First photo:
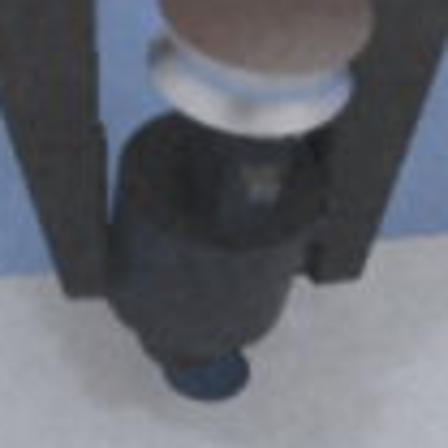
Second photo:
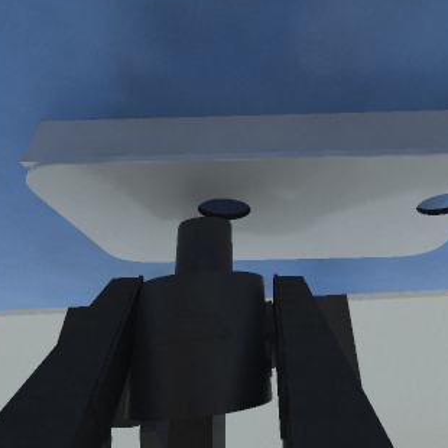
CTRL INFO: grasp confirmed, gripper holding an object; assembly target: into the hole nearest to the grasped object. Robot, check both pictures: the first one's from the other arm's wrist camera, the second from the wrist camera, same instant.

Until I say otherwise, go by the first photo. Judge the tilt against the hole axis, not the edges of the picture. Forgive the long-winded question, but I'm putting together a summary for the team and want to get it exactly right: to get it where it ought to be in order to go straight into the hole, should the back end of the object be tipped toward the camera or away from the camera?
Away
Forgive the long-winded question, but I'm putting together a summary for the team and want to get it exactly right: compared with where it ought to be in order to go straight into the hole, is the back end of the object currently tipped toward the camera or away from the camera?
Toward
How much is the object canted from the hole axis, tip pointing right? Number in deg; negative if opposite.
-4.7
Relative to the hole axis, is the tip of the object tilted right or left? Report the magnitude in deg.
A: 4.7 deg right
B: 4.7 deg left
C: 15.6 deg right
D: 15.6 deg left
B
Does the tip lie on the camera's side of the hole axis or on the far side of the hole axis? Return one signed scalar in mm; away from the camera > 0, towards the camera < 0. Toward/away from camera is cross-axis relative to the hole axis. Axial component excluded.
1.4
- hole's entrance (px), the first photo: [205, 368]
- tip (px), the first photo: [178, 339]
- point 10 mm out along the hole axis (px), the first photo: [210, 336]
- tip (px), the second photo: [205, 224]
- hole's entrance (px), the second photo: [224, 210]
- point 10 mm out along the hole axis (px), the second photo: [222, 237]
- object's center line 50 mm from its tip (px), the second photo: [200, 424]
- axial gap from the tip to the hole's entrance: 6.5 mm
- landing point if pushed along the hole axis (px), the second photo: [207, 206]
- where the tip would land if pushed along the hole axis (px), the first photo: [176, 359]
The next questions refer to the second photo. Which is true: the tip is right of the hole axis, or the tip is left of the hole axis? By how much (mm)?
left, 6.4 mm
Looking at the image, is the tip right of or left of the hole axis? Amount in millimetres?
left, 6.4 mm
